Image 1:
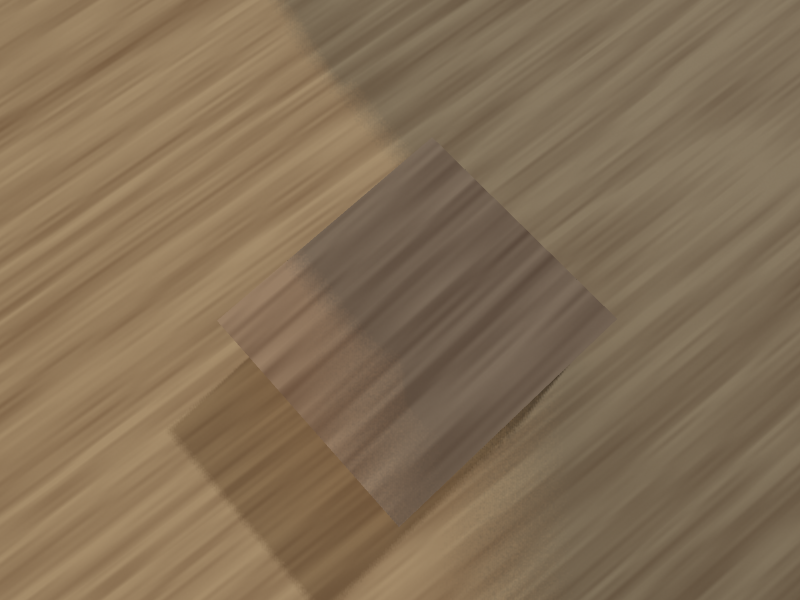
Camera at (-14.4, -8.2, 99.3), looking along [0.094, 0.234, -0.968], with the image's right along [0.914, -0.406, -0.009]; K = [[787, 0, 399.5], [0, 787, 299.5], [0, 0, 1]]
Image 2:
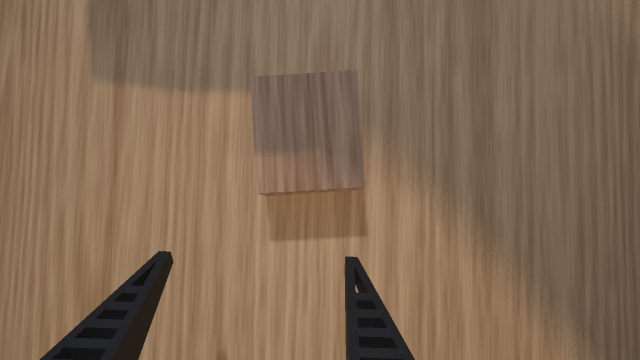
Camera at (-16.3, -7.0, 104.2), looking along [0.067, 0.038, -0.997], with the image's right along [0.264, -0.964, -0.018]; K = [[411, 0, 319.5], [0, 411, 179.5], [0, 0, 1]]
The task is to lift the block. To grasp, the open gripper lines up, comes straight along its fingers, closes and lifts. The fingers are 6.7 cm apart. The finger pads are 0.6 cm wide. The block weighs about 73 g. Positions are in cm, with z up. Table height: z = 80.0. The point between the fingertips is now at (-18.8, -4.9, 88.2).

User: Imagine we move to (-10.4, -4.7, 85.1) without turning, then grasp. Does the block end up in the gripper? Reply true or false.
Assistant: false

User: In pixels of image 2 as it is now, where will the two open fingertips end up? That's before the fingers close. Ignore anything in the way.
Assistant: (243, 77) and (383, 80)

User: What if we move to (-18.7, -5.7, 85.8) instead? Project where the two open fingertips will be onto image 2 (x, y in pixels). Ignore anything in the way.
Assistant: (210, 253) and (360, 257)

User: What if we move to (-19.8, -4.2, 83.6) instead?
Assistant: (187, 261) and (321, 265)

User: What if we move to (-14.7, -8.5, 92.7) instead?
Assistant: (273, 167) and (514, 173)

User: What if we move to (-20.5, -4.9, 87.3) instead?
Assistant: (168, 294) and (333, 299)

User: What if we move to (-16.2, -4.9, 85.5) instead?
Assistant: (210, 195) and (357, 199)

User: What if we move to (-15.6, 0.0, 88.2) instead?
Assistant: (76, 145) and (244, 149)

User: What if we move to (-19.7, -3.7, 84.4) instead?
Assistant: (171, 259) and (310, 263)
